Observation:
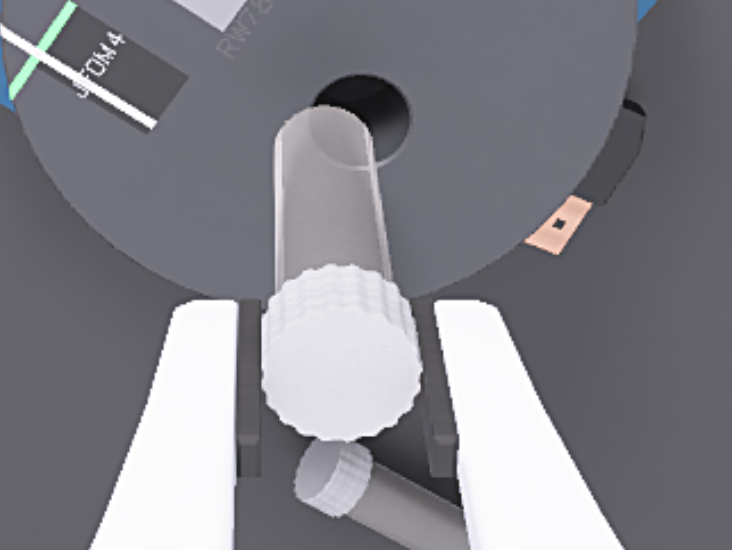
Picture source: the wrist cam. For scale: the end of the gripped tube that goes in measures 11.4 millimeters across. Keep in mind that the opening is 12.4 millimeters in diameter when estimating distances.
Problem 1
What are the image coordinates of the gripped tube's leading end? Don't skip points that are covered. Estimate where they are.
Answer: [323, 147]
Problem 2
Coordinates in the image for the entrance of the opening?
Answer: [359, 122]
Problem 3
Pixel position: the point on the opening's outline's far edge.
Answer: [364, 167]
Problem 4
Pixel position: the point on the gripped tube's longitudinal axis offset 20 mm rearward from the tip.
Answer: [330, 233]
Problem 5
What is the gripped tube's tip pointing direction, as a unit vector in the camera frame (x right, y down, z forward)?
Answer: [0.00, -0.46, 0.89]
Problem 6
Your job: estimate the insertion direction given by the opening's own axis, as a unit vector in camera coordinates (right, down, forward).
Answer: [0.00, -0.46, 0.89]
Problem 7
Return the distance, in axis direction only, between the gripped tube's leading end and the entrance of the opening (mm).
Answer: 11
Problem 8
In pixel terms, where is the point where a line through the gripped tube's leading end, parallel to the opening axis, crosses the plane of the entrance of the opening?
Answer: [320, 107]
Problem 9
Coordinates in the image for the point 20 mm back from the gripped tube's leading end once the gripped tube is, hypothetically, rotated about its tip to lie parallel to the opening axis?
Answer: [330, 233]
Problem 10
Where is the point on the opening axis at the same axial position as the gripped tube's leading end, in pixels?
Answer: [365, 163]
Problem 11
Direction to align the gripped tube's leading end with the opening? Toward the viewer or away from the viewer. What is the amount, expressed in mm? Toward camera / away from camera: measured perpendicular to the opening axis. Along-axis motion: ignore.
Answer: 3 mm away
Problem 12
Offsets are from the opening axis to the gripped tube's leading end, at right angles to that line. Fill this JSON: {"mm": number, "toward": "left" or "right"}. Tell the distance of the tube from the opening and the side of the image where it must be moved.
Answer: {"mm": 5, "toward": "right"}
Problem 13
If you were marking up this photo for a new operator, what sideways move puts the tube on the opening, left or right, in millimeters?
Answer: Right, 5 mm
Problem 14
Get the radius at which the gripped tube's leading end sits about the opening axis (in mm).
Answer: 5
